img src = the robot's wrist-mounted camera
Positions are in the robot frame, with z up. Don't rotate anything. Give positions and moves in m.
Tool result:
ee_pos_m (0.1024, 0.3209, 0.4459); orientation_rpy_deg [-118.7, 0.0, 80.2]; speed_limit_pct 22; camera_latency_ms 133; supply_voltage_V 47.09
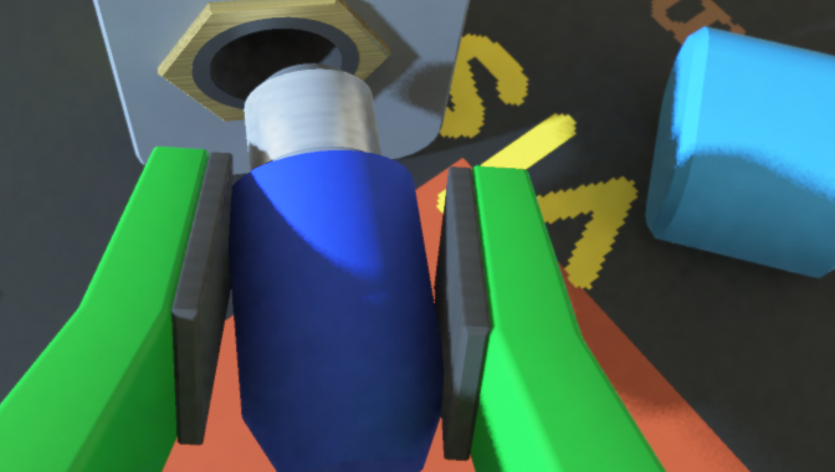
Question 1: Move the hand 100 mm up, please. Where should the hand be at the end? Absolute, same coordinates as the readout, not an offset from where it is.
(0.1024, 0.3209, 0.5459)
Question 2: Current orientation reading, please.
[-118.7, 0.0, 80.2]
